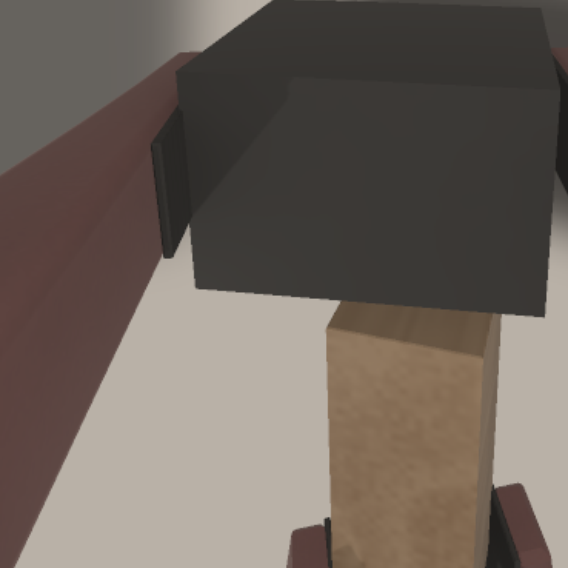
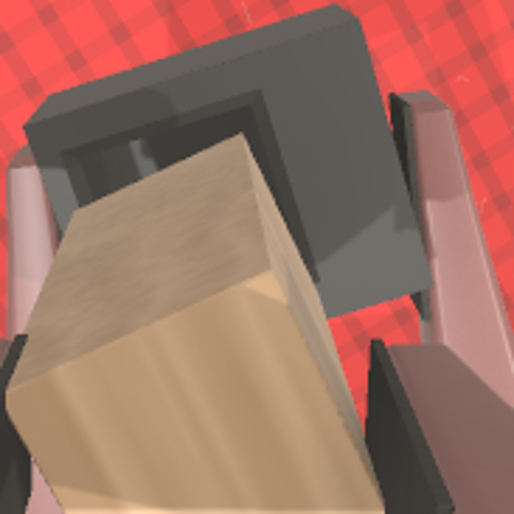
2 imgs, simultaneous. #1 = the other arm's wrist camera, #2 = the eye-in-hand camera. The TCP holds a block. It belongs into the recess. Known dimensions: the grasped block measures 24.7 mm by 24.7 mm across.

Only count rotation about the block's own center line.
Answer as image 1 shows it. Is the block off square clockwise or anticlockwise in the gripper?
clockwise
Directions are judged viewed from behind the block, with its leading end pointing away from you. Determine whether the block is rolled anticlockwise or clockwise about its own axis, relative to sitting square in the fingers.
anticlockwise
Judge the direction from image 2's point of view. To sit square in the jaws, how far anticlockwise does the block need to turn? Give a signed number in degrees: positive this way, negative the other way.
-27
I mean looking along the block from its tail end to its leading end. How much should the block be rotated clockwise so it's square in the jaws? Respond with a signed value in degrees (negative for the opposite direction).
+27
